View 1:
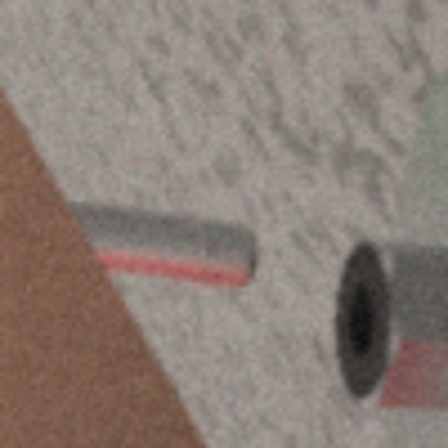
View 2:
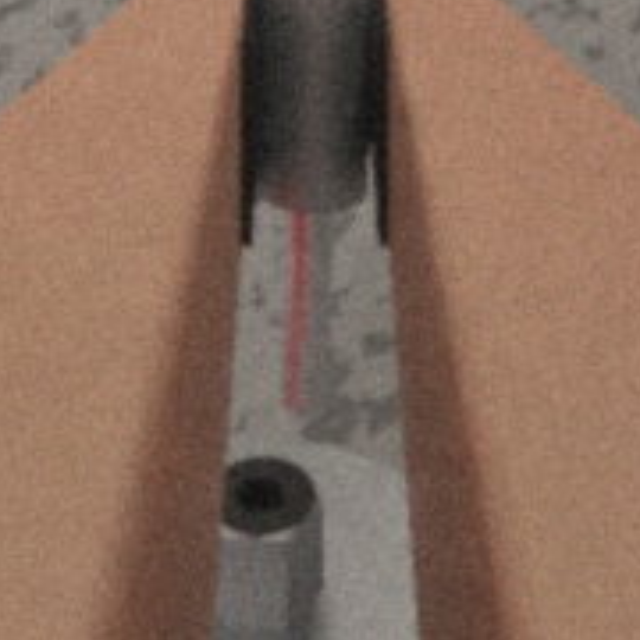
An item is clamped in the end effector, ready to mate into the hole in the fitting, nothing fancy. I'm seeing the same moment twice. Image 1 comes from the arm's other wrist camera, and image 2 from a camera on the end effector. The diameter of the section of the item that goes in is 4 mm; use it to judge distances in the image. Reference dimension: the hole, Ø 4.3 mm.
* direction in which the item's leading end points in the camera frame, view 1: [0.99, 0.14, 0.00]
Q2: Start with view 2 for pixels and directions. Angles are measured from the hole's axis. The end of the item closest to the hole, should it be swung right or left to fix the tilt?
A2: It should be swung right.
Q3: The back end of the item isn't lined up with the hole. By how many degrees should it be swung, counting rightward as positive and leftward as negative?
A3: -2.1°
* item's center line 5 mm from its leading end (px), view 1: (166, 247)
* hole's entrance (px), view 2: (261, 494)
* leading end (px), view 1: (251, 259)
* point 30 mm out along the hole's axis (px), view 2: (260, 141)
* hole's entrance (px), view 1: (362, 320)
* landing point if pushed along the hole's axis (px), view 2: (303, 493)
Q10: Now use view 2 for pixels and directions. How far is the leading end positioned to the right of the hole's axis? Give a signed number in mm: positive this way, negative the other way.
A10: +3.6
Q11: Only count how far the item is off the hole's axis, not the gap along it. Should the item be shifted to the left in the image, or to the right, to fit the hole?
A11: It should be shifted to the left.
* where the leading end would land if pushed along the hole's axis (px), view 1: (375, 269)
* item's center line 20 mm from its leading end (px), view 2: (312, 164)
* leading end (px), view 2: (303, 405)
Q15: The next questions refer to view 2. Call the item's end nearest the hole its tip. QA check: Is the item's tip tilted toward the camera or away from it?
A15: The tip is tilted 3.3° toward the camera.
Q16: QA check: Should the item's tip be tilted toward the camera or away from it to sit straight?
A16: The tip should be tilted 3.3° away from the camera.
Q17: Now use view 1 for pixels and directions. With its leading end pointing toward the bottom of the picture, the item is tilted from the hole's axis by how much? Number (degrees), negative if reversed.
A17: +3.6
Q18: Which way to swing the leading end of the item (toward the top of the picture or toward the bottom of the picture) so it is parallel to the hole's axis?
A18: up
